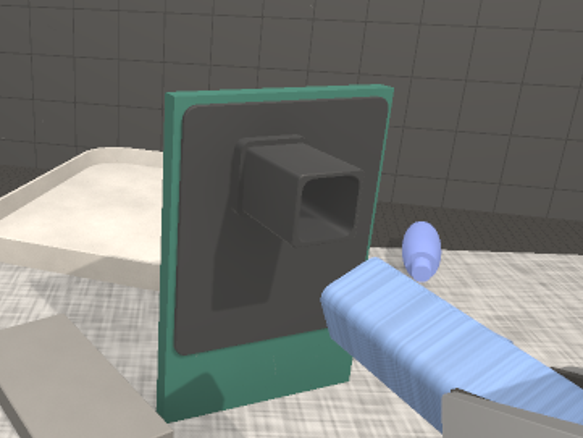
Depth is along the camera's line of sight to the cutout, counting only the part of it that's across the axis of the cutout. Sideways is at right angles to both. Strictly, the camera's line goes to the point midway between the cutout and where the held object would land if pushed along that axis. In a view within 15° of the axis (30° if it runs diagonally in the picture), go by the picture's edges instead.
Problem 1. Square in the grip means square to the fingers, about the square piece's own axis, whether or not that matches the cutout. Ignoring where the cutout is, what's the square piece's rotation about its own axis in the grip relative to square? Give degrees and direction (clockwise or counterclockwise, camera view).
26° counterclockwise
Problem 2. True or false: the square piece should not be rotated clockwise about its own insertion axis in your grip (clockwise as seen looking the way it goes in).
False
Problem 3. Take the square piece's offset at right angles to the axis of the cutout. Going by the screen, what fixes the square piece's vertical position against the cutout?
Bring it higher
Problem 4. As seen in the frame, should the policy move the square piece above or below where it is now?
Above
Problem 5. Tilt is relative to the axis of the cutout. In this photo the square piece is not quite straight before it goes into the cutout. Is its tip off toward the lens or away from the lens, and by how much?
Toward the lens, 5°
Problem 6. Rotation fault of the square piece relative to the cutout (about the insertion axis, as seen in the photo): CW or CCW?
CCW
